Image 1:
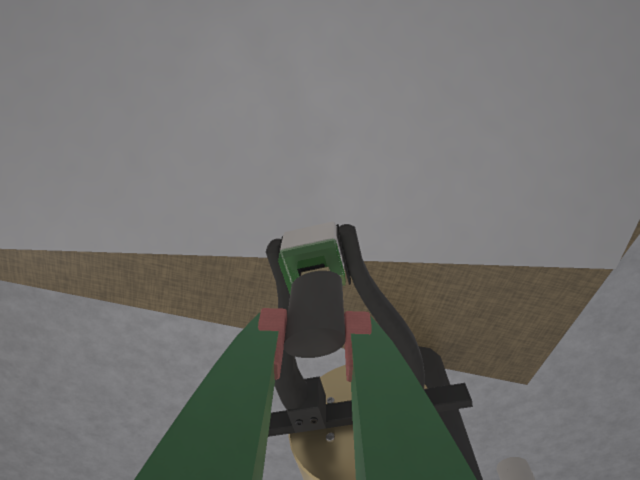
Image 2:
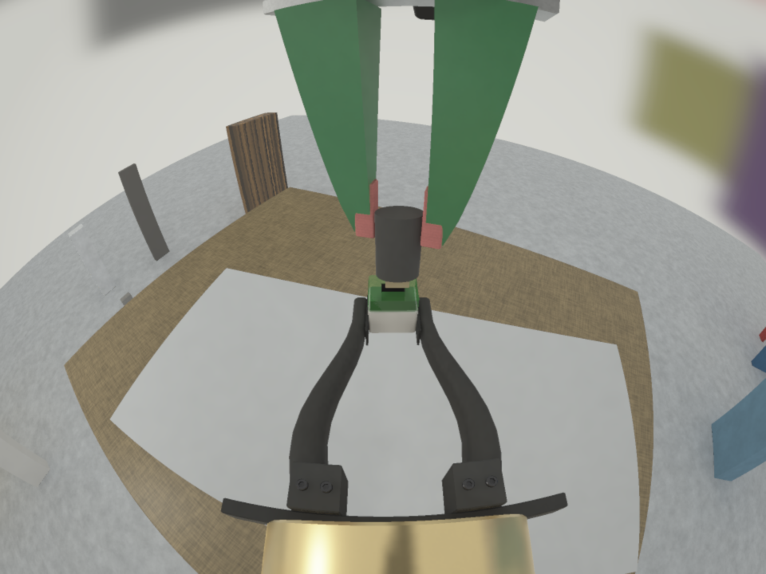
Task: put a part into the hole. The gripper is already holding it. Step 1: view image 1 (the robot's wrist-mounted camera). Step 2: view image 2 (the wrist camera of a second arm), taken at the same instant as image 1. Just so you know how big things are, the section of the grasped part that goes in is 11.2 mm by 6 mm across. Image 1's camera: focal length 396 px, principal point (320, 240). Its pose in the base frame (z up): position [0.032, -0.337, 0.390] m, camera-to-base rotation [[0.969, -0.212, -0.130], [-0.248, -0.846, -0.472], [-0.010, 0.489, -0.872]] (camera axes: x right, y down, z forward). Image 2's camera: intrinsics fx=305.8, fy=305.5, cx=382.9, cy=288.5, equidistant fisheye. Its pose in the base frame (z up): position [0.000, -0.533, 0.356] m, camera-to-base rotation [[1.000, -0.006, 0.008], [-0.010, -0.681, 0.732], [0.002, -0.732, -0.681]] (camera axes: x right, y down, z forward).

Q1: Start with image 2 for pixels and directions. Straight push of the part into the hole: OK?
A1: Not yet. Move the part 1.9 mm left. Then guide it straight in.

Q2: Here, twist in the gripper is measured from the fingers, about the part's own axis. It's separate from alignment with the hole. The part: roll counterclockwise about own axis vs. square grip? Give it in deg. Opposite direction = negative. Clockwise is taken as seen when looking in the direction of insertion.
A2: 16

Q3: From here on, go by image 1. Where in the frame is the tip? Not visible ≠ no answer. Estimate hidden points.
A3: (316, 275)

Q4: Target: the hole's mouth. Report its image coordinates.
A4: (312, 272)

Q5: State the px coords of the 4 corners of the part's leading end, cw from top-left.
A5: (302, 272), (328, 267), (331, 278), (306, 283)

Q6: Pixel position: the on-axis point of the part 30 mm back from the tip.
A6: (315, 325)

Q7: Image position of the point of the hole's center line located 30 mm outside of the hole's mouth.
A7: (309, 320)

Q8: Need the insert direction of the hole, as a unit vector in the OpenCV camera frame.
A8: [0.01, -0.48, 0.88]

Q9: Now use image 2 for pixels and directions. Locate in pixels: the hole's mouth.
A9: (392, 287)

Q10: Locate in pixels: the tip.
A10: (397, 283)

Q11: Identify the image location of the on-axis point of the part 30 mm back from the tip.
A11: (399, 230)

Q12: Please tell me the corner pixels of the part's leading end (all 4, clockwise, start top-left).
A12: (385, 280), (407, 279), (408, 287), (386, 287)

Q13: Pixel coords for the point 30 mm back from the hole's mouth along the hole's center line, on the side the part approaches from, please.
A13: (394, 235)

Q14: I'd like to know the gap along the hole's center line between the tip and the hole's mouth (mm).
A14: 2.6 mm

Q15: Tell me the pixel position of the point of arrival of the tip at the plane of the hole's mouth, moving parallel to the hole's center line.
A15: (396, 287)

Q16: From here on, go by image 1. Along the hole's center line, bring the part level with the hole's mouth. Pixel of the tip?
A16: (317, 271)
